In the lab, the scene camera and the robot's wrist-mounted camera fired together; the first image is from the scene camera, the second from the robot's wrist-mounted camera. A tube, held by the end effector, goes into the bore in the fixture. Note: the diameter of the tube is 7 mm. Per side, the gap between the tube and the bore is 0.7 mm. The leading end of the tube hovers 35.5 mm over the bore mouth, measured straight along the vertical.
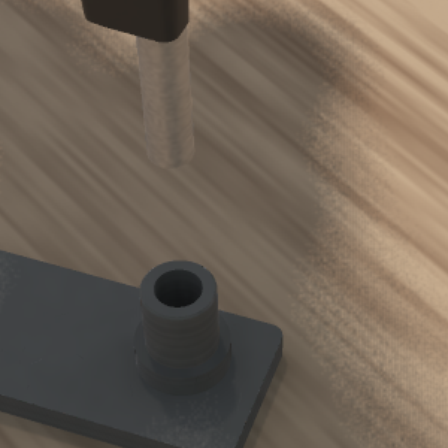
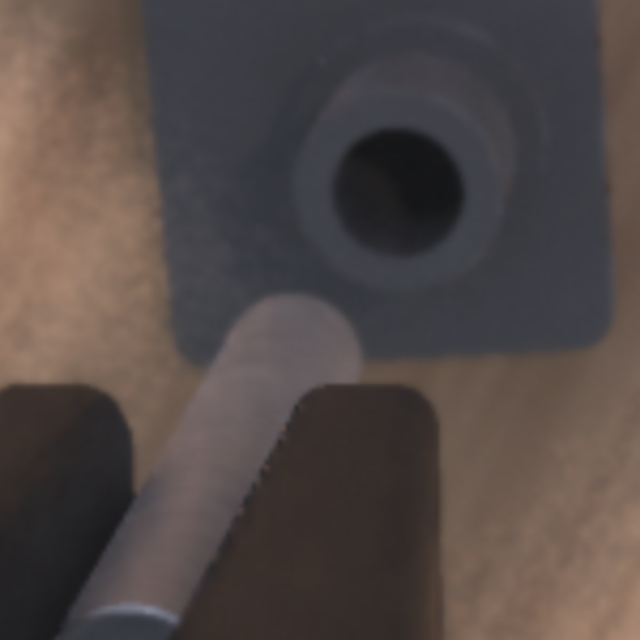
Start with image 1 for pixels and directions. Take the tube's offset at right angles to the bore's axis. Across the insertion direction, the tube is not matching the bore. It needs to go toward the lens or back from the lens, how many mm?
Back from the lens, 3.1 mm.
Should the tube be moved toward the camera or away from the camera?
away from the camera
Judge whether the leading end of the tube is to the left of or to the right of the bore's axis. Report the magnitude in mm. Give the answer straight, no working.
right, 0.5 mm
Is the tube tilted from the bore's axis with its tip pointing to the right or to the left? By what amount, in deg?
0°
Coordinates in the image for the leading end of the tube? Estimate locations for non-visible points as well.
[170, 151]
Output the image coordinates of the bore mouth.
[178, 288]
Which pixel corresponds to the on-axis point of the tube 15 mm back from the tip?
[164, 74]
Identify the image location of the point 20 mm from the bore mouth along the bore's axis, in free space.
[171, 208]
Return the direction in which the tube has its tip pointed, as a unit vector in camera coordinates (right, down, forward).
[-0.03, 0.62, 0.79]
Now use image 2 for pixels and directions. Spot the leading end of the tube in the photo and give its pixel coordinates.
[293, 359]
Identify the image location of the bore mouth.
[398, 193]
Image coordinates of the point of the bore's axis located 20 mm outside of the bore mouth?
[367, 260]
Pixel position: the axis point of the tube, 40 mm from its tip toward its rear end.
[178, 598]
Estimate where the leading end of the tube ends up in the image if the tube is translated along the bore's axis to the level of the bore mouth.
[359, 222]
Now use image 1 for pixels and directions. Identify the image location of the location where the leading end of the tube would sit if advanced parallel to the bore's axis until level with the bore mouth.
[182, 302]
